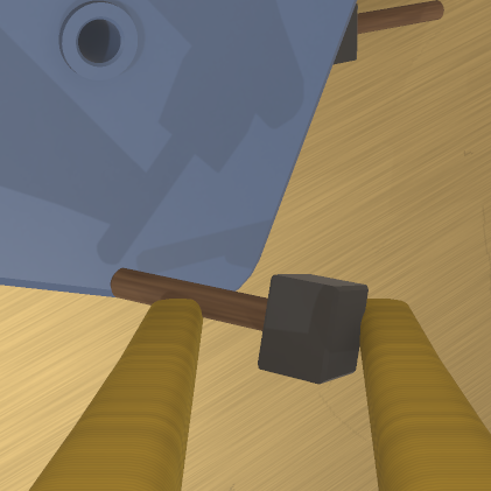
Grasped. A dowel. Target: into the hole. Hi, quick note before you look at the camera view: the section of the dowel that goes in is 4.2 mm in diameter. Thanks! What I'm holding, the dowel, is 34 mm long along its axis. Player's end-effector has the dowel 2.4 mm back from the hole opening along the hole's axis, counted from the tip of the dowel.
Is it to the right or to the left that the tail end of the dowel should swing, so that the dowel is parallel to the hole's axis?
Left
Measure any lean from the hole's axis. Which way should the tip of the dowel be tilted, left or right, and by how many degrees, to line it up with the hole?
Right, 33.2 degrees
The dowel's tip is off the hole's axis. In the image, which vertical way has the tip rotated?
Down
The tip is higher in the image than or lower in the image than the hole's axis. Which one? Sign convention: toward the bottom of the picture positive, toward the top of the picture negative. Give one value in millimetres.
32.7
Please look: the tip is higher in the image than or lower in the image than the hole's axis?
Lower
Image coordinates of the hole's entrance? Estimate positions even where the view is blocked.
(100, 42)
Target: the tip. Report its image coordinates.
(116, 281)
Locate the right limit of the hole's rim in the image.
(121, 39)
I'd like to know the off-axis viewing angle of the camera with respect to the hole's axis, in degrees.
22.2
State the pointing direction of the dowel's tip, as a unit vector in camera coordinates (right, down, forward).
[-0.89, -0.14, 0.43]
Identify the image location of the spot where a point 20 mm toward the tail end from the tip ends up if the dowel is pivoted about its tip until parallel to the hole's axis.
(175, 355)
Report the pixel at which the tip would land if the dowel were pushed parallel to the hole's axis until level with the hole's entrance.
(110, 274)
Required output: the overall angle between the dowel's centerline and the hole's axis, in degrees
33.4
